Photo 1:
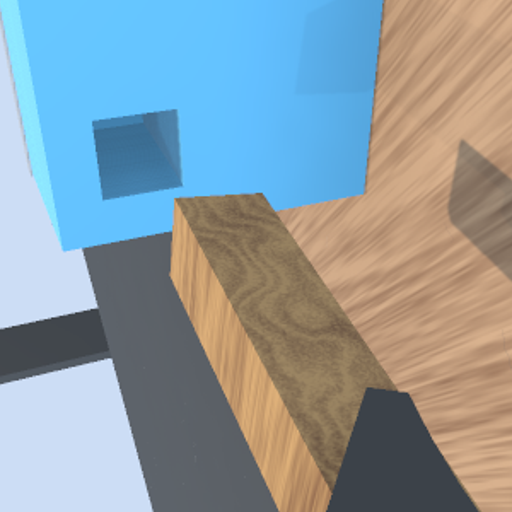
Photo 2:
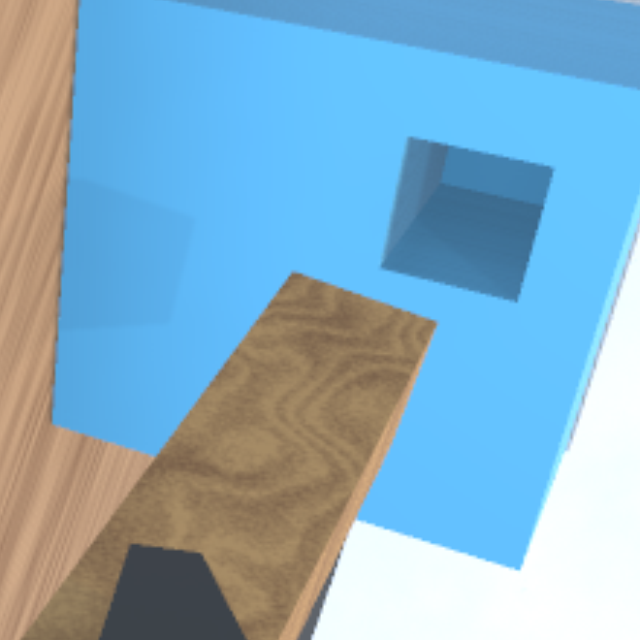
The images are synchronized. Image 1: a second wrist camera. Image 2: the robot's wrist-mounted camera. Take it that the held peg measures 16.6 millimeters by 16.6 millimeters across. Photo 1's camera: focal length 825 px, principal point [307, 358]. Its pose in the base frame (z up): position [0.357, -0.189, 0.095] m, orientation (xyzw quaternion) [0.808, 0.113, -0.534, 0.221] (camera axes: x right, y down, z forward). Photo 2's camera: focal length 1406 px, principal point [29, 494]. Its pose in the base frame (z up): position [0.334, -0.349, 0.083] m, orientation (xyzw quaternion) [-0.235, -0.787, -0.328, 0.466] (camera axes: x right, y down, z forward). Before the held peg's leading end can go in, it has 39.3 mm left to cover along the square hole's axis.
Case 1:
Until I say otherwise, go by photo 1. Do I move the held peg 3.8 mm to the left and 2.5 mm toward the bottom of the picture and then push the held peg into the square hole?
No. Tilt the held peg's tail end 2 degrees to the right, pivoting on its leading end. Turn it 7 degrees anticlockwise, as seen from its tail end. Then make that move, and push it straight in.

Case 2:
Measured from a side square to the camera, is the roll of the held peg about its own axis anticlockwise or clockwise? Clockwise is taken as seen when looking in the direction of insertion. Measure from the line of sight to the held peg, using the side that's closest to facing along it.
clockwise
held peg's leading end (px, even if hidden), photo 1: [214, 233]
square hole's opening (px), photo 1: [140, 155]
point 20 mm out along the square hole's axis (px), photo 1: [166, 199]
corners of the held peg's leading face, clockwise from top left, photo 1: [176, 199], [257, 194], [248, 264], [172, 271]
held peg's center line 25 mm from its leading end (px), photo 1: [258, 311]
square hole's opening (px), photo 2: [462, 220]
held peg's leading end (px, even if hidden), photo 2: [344, 357]
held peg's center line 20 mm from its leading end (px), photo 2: [294, 442]
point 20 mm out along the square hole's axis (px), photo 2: [424, 278]
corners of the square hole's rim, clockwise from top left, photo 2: [406, 135], [554, 167], [517, 302], [378, 268]
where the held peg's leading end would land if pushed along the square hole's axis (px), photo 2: [430, 232]
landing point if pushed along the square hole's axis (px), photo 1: [155, 141]
